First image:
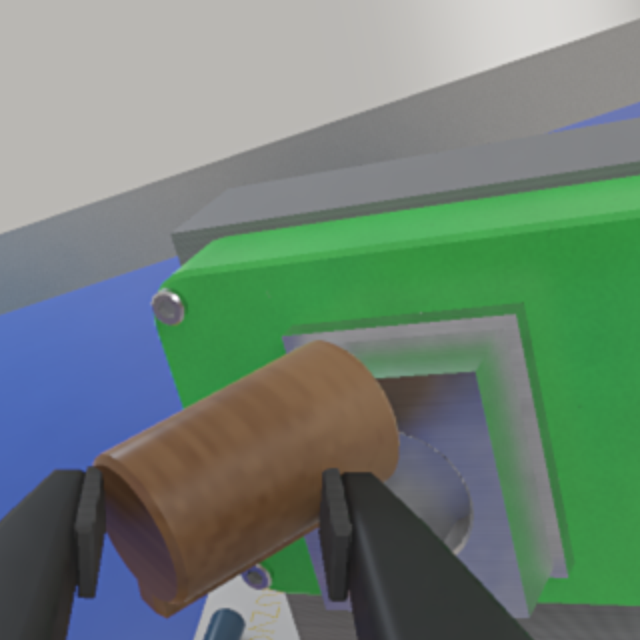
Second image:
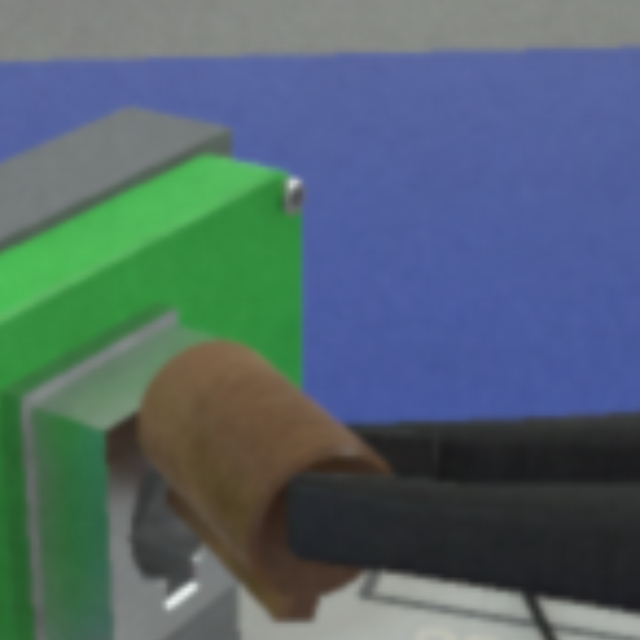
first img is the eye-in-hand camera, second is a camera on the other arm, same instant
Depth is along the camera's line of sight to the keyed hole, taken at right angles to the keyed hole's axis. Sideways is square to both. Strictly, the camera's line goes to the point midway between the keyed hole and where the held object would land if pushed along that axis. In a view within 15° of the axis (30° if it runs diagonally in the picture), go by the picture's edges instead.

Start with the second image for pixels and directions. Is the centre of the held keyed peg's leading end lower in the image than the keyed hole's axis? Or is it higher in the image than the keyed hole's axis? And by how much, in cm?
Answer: 1.51 cm higher

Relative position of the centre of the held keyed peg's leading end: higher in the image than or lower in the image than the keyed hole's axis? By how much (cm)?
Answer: 1.51 cm higher

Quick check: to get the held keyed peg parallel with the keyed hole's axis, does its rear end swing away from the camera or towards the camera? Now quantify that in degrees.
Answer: 24° away

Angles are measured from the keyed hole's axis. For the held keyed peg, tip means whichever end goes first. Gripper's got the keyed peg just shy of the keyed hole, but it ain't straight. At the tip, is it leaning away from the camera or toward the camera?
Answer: Away

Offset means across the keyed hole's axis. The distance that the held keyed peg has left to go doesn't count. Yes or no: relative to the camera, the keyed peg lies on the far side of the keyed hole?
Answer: No

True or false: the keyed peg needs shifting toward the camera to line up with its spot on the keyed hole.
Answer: False

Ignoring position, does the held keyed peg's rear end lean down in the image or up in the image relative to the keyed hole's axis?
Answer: Down

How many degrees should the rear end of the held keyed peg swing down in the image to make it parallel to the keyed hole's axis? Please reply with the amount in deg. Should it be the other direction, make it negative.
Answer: -16

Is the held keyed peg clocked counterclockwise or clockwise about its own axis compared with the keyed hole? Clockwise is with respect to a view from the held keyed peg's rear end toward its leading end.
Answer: Clockwise
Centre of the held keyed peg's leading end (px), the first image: [350, 409]
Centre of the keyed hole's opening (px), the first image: [393, 501]
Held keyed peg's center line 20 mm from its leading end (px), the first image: [238, 473]
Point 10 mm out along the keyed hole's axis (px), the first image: [369, 537]
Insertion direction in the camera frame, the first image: [0.47, -0.52, 0.71]
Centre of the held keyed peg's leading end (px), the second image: [204, 408]
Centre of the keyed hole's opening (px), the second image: [180, 507]
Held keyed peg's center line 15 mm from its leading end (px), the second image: [250, 452]
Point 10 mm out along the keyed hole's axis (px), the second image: [234, 526]
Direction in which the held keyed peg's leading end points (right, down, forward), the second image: [-0.38, -0.35, 0.86]
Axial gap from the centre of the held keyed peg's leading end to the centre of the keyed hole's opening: 0.51 cm
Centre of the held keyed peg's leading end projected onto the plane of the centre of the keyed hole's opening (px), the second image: [176, 399]
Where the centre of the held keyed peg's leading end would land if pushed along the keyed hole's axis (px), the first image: [364, 393]

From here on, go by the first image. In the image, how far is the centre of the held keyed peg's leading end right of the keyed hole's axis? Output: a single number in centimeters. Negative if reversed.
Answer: -1.30

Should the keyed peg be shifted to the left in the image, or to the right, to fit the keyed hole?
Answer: It should be shifted to the right.
